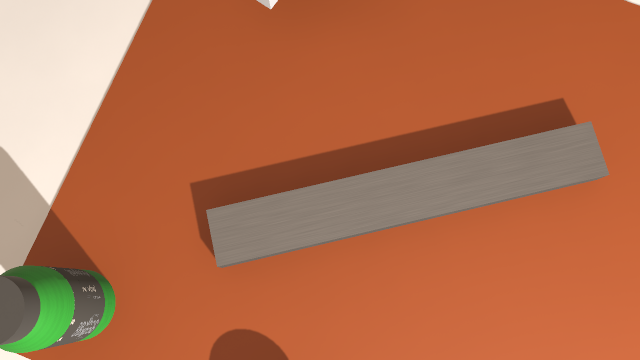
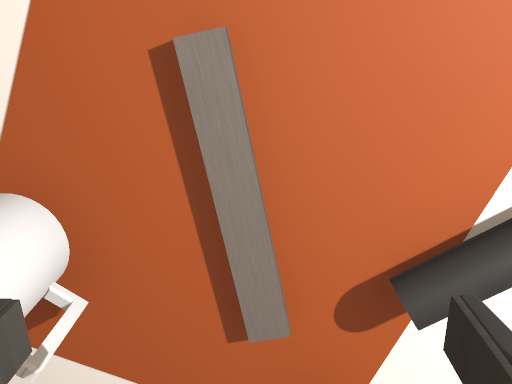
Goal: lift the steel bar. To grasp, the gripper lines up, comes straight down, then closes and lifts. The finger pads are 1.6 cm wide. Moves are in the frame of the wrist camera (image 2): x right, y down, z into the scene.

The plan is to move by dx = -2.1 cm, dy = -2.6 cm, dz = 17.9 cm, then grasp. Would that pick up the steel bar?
Yes.

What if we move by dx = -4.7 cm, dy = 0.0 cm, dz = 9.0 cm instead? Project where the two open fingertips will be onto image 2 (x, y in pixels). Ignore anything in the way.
(29, 265) and (255, 262)
